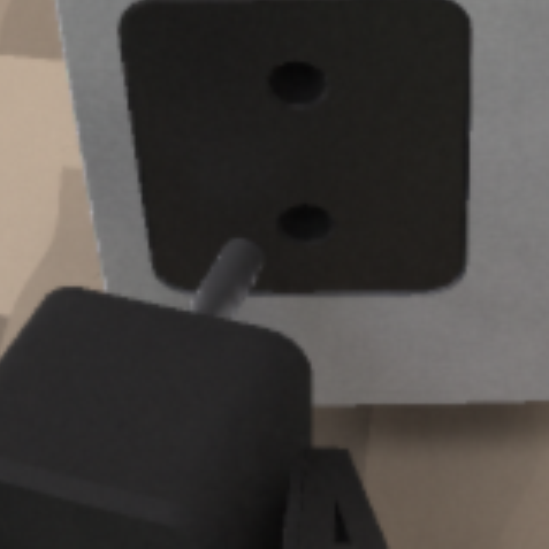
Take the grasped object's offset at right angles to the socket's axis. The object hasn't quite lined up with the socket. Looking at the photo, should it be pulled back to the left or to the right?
It should be pulled back to the right.
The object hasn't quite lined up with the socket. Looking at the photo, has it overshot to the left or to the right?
It has overshot to the left.
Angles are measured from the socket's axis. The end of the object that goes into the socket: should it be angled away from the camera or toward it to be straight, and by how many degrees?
Toward the camera, 9°
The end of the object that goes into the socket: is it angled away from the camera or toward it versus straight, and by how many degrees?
Away from the camera, 9°
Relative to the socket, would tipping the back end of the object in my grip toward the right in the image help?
Yes
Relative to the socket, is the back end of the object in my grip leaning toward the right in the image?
No
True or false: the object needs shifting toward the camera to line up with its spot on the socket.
True
